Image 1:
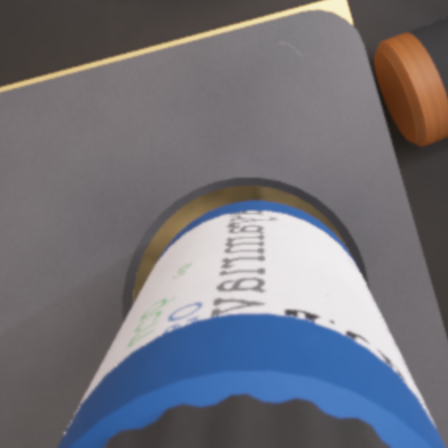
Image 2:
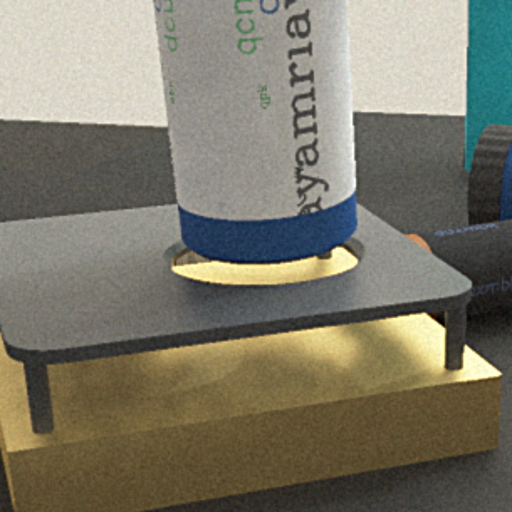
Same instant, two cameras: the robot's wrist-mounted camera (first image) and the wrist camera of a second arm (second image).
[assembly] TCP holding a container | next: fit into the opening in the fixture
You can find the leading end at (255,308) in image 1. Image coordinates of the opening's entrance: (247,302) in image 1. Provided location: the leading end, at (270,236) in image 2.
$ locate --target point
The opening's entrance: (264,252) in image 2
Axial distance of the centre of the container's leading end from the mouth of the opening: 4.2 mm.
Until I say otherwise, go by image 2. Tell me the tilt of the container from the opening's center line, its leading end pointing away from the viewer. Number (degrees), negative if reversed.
+3
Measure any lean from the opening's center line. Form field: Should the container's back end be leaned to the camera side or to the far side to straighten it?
The back end should be leaned 3° to the far side.
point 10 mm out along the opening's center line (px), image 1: (248,316)
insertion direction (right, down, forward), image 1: [-0.07, 0.07, 1.00]
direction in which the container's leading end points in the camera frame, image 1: [-0.02, 0.02, 1.00]
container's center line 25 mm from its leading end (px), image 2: (262,142)
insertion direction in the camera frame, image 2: [0.02, 0.91, 0.41]
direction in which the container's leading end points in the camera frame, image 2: [0.06, 0.89, 0.46]
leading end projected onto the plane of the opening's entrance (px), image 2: (270,252)
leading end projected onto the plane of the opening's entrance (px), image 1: (255,302)
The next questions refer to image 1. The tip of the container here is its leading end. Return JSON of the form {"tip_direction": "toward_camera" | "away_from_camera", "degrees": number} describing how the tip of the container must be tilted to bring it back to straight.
{"tip_direction": "away_from_camera", "degrees": 3}
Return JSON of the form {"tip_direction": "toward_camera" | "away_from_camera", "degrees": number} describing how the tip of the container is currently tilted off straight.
{"tip_direction": "toward_camera", "degrees": 3}
